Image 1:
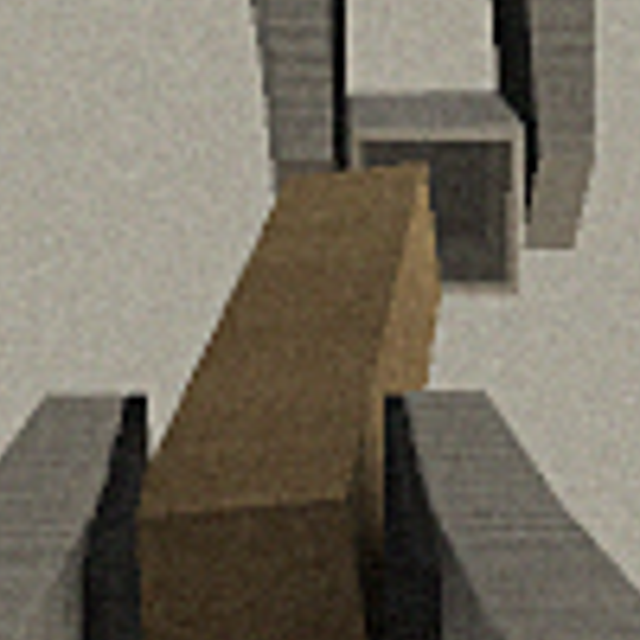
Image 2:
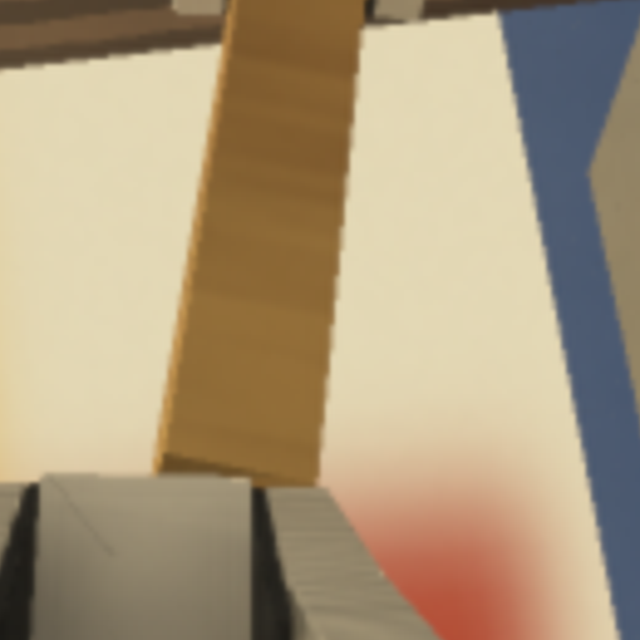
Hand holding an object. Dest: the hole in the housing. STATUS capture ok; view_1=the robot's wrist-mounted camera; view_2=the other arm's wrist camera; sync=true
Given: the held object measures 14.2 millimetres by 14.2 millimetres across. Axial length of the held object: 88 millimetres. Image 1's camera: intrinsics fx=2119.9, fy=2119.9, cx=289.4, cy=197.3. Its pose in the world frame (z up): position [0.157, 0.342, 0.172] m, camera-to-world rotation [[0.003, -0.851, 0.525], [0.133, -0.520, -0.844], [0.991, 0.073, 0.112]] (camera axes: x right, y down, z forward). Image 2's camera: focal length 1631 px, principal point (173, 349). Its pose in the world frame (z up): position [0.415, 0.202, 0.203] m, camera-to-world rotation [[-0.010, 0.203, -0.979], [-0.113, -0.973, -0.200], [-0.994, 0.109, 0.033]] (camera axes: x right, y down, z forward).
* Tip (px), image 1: (364, 236)
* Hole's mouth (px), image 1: (436, 214)
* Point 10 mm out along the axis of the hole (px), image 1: (443, 231)
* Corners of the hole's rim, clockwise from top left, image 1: (362, 141), (510, 140), (509, 285), (362, 286)
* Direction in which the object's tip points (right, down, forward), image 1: [0.12, -0.25, 0.96]
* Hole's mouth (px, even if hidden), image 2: (145, 515)
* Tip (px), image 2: (227, 505)
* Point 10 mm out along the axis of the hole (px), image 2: (148, 418)
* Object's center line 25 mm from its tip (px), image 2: (255, 292)
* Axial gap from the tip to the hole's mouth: 2 mm
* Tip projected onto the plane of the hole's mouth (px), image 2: (227, 525)
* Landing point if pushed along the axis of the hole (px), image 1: (363, 232)
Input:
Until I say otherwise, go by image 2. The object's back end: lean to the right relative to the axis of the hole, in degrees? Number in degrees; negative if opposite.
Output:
6.8
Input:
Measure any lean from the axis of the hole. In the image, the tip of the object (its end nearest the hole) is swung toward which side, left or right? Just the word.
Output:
left
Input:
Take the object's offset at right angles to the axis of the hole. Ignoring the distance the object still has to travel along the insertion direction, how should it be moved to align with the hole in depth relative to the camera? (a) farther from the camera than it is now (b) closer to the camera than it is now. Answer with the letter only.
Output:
b
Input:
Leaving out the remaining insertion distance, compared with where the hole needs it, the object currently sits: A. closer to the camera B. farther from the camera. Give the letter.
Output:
B
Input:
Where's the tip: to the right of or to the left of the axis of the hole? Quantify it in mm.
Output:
8 mm right
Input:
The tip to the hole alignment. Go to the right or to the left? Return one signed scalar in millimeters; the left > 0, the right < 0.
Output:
8
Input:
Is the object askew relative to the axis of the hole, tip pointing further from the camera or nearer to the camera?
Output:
Nearer
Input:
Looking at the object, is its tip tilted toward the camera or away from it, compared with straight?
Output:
toward
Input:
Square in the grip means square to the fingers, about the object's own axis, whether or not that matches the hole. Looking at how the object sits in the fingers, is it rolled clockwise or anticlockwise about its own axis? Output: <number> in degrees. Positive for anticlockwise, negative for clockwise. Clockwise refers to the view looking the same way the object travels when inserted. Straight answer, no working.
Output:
7.8
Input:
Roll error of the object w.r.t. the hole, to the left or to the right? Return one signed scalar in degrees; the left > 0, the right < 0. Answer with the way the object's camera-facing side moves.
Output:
-7.5
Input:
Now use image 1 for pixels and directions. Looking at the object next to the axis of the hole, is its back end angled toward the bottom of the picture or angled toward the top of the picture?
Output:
Down
